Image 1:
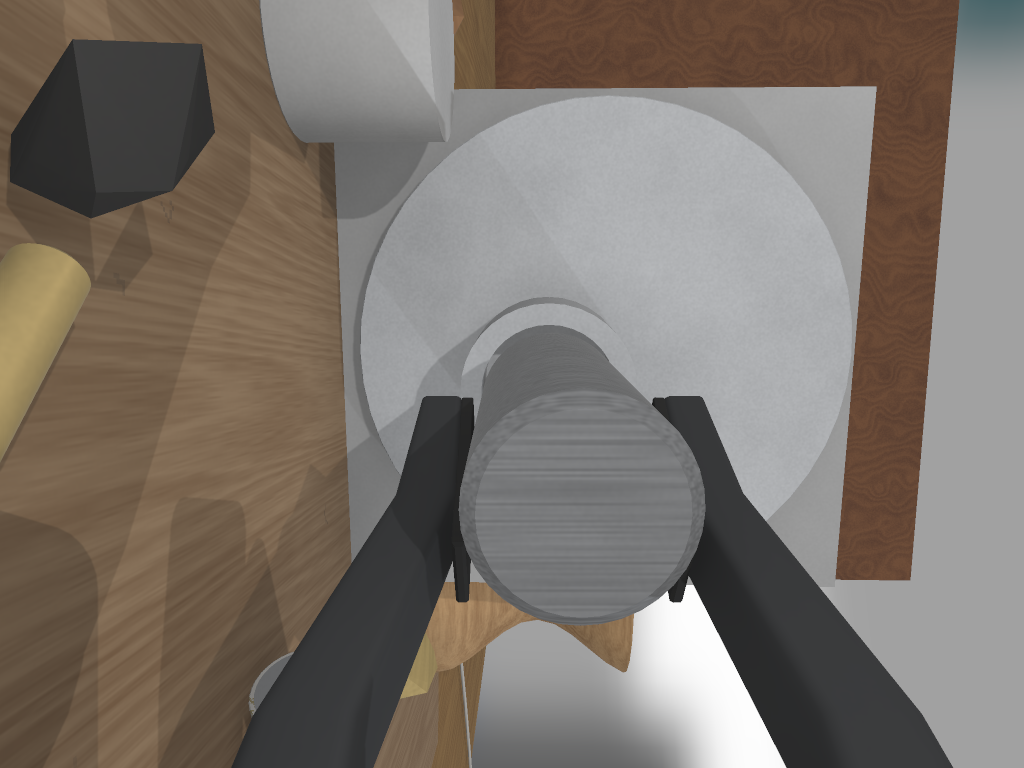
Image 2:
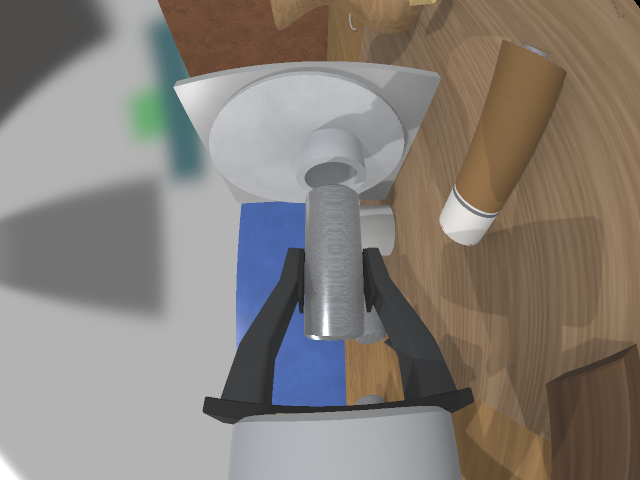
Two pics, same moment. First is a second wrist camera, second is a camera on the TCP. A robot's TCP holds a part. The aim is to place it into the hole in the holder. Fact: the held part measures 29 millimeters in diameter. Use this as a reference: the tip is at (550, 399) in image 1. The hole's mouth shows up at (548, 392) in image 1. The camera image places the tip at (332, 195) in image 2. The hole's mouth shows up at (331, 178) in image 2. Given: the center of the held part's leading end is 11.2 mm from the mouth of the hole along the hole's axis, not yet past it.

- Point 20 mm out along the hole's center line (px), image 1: (550, 411)
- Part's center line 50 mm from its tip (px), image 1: (567, 459)
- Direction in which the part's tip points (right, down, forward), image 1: [0.00, -0.16, 0.99]
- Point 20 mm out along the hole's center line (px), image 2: (333, 209)
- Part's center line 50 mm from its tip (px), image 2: (333, 286)
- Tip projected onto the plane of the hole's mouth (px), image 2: (330, 178)
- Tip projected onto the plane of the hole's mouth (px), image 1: (549, 389)

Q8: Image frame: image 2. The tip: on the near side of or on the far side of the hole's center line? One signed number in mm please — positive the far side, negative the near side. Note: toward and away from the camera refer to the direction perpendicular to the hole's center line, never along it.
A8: 0.5

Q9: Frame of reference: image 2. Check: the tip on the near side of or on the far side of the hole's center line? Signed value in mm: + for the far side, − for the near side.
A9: 0.5

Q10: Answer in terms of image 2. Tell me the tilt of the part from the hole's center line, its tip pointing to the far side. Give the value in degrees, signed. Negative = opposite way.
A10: -2
